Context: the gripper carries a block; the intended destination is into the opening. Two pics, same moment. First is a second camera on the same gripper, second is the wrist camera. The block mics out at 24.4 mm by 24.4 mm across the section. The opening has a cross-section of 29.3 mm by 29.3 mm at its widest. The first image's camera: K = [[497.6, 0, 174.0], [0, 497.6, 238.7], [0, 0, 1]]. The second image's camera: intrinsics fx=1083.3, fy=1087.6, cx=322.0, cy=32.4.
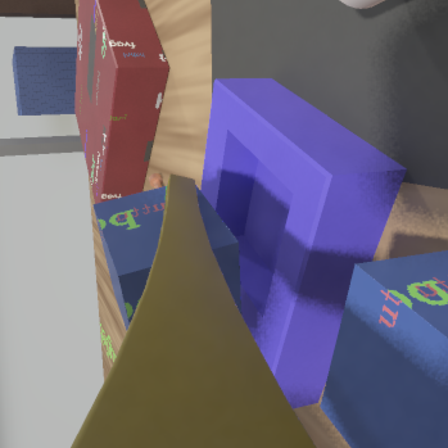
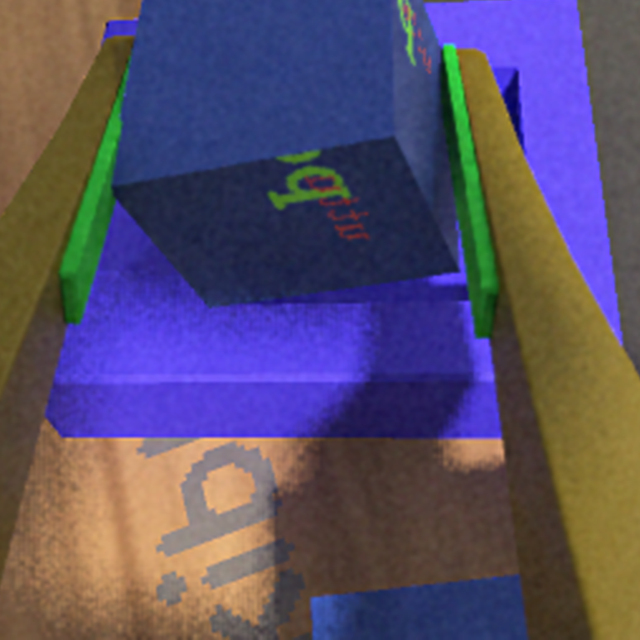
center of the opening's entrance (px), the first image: (244, 220)
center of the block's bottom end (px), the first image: (216, 257)
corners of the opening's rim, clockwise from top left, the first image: (227, 128), (293, 194), (262, 318), (211, 239)
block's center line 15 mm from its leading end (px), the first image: (146, 277)
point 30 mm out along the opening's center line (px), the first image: (104, 235)
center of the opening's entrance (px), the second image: (388, 177)
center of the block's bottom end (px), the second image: (333, 180)
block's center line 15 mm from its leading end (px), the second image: (281, 89)
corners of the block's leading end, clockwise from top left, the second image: (231, 105), (447, 63), (460, 272), (209, 308)
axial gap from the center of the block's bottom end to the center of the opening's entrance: 7.9 mm
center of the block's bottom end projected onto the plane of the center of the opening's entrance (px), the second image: (343, 222)
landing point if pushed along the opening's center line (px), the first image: (251, 253)
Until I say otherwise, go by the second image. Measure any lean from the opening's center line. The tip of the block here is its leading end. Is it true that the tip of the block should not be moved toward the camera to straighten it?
Yes
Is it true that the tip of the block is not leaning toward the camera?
No
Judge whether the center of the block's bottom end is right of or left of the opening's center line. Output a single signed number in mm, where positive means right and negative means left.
-5.6
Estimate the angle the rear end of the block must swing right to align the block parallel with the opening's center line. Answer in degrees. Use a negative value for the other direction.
11
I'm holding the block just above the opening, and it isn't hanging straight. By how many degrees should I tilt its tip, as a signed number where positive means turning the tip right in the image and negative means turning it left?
-11°
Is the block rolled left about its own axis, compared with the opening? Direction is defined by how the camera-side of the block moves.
no
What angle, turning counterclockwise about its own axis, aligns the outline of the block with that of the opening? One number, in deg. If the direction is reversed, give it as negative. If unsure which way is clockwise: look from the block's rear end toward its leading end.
-2
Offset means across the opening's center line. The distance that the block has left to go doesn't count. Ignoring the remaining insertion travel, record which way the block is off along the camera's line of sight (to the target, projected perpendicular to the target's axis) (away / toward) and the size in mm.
Toward, 4.3 mm
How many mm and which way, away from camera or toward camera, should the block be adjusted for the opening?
4.3 mm away from the camera.
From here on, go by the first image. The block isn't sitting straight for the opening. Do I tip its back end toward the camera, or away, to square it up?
Toward
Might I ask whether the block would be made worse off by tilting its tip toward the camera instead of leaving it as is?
Yes
